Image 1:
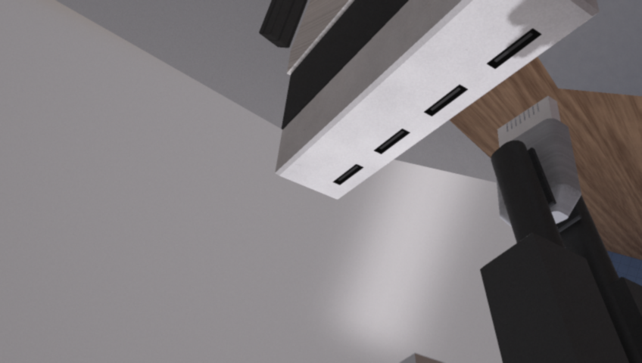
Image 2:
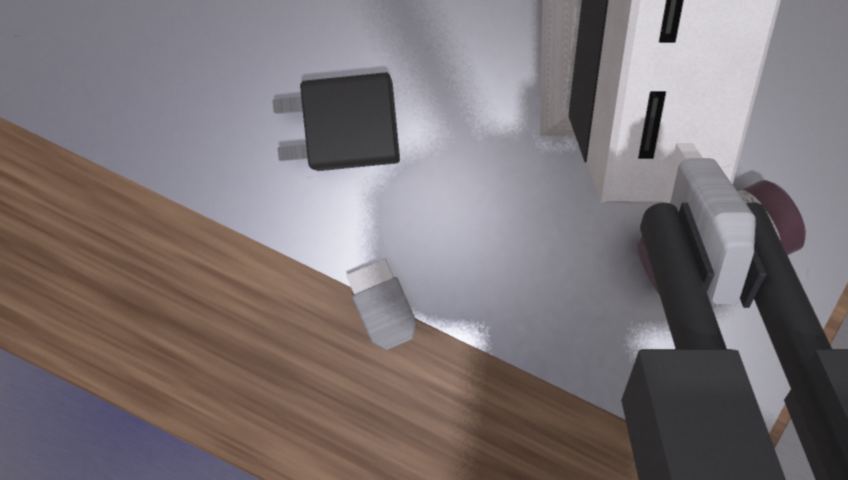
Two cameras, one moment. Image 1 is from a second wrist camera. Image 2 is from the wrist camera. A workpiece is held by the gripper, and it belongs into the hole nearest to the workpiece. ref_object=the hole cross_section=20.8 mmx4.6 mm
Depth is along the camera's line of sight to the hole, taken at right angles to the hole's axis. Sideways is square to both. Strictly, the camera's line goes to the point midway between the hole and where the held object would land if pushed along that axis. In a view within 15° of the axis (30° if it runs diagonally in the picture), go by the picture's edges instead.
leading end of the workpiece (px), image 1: (526, 115)
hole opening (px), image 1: (513, 49)
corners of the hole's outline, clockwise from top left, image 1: (486, 63), (532, 27), (542, 34), (495, 69)
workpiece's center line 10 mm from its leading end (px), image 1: (529, 139)
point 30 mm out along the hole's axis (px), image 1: (521, 115)
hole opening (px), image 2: (651, 125)
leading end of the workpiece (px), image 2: (676, 178)
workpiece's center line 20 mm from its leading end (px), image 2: (701, 222)
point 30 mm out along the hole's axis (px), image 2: (680, 175)
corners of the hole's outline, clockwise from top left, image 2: (649, 90), (666, 91), (653, 159), (637, 158)
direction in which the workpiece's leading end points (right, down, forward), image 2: [0.00, -0.56, 0.83]
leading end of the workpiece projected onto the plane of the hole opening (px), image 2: (648, 129)
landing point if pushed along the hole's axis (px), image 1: (517, 48)
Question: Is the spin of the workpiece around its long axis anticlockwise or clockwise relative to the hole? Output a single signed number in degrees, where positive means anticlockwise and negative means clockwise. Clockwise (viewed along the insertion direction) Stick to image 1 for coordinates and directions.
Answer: 0
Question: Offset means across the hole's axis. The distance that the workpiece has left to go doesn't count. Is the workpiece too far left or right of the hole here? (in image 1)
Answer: right
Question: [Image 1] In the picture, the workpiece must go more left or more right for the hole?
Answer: More left
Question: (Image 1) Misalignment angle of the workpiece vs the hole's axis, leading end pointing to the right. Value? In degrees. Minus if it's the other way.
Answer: 0
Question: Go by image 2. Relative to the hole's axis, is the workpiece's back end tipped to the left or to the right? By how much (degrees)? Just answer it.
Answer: 0 degrees
